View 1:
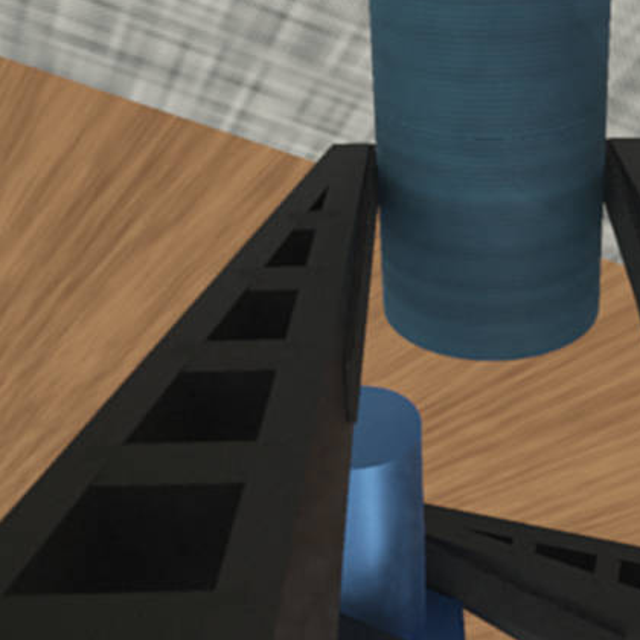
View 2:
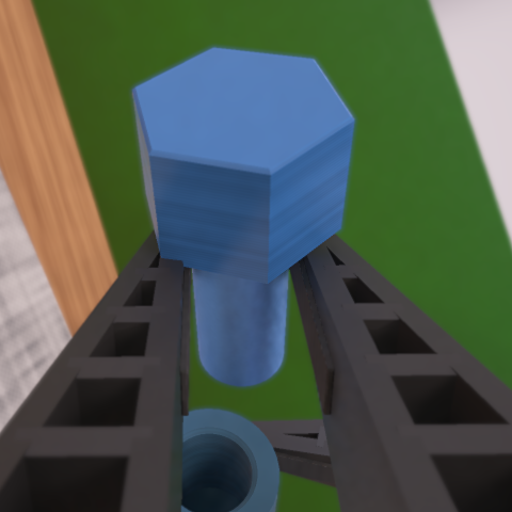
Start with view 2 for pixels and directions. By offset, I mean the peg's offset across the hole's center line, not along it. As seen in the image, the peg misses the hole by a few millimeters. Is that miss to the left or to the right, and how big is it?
To the right, 5.3 mm
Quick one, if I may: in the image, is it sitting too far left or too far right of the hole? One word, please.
right
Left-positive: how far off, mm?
-5.3 mm
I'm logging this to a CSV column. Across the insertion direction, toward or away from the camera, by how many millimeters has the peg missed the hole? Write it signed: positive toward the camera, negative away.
-15.6
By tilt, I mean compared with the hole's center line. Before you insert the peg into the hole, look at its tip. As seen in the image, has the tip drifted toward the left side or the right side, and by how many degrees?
The right side, 2 degrees
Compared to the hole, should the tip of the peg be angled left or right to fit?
Left.
